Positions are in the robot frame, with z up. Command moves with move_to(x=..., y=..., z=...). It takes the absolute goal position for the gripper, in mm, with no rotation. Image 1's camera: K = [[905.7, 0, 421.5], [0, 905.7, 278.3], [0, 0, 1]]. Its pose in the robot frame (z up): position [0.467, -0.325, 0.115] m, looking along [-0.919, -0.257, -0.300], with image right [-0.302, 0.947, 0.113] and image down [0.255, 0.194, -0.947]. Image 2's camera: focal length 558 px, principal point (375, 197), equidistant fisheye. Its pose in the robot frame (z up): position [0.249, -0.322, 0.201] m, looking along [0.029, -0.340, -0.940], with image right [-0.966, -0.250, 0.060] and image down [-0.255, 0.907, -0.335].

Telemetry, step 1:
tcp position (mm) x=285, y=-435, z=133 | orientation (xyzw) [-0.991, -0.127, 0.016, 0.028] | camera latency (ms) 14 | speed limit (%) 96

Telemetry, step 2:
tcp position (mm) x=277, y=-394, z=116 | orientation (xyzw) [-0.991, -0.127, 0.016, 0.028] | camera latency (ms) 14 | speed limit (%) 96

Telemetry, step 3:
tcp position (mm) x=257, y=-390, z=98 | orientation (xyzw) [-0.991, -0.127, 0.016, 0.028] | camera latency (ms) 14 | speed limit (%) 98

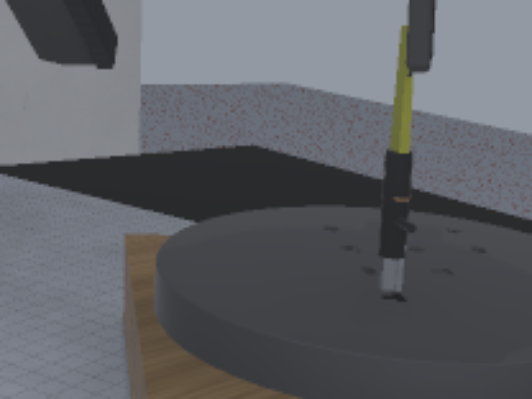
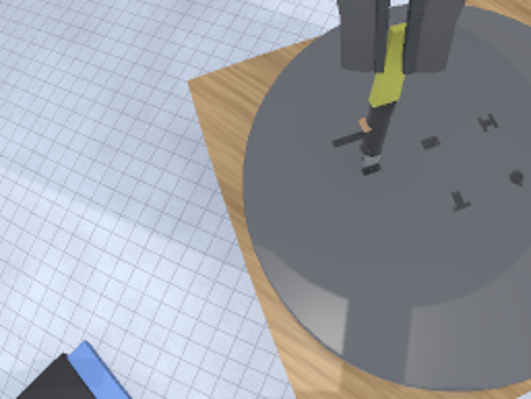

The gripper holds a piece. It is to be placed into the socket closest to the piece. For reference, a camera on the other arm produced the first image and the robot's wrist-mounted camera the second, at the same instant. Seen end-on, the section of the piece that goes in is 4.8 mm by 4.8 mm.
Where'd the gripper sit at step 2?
x=277, y=-394, z=116

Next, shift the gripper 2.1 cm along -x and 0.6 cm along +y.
move_to(x=236, y=-384, z=98)
